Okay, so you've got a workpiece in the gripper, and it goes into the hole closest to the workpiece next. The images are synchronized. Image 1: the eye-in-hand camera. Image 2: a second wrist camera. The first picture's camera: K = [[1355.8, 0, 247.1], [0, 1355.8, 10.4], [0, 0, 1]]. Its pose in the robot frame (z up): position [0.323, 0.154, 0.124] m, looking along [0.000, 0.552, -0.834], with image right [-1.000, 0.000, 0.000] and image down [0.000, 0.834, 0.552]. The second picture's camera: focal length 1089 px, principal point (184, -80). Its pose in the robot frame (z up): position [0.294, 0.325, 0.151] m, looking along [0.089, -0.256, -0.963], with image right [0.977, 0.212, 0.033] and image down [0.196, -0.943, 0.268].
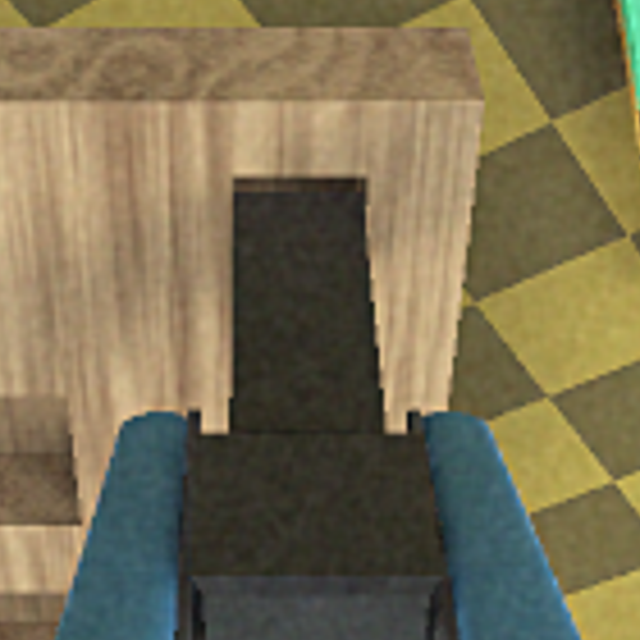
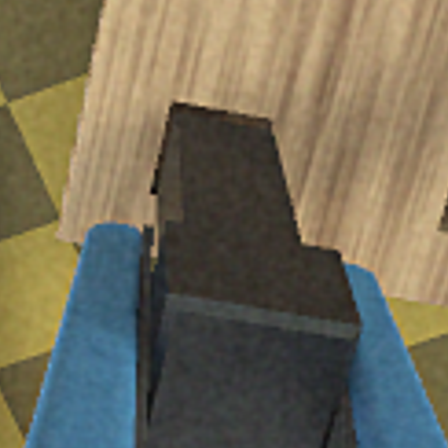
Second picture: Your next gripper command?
It's lined up and straight, so guide it straight in.
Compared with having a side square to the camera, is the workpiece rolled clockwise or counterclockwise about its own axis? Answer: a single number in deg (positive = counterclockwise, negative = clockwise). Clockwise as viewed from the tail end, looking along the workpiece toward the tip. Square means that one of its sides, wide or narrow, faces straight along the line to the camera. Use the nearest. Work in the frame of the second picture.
-19
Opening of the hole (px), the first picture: (298, 228)
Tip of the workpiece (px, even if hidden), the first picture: (295, 234)
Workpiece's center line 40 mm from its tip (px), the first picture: (309, 567)
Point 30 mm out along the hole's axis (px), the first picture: (308, 455)
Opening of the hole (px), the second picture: (211, 157)
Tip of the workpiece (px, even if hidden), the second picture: (213, 163)
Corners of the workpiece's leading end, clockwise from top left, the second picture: (180, 115), (266, 131), (246, 209), (161, 194)
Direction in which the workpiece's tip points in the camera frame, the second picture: [-0.04, -0.26, 0.97]
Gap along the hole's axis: 1.3 mm
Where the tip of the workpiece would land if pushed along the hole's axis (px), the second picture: (213, 159)
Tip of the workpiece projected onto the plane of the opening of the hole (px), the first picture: (295, 226)
